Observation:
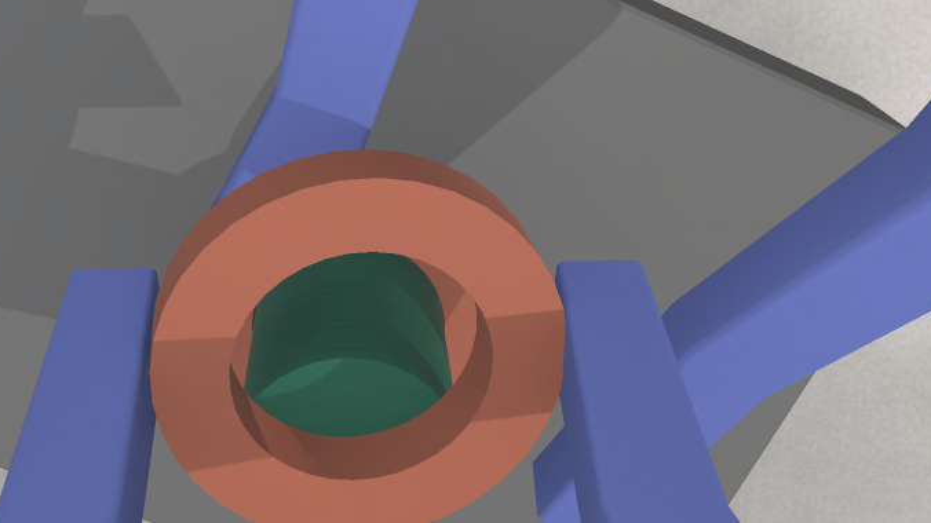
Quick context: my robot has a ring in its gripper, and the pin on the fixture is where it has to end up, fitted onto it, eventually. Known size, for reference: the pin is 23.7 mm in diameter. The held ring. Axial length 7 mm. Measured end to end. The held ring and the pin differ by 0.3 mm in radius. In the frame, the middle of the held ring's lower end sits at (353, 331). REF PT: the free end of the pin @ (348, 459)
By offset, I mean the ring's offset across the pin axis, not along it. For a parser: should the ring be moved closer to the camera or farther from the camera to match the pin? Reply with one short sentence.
It should be moved farther from the camera.
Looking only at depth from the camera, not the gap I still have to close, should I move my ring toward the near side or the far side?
Toward the far side.
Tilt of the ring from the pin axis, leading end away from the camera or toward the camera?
Toward
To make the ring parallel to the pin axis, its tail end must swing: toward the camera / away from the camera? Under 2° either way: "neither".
Toward
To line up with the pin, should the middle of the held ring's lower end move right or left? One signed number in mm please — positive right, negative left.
-1
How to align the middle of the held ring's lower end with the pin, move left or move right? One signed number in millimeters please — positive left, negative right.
1
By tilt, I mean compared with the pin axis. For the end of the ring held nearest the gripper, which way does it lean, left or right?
right
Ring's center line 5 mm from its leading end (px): (360, 359)
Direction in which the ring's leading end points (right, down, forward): [-0.13, -0.38, 0.92]
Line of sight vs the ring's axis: 31.8°
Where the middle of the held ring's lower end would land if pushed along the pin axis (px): (353, 319)
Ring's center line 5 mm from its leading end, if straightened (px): (353, 357)
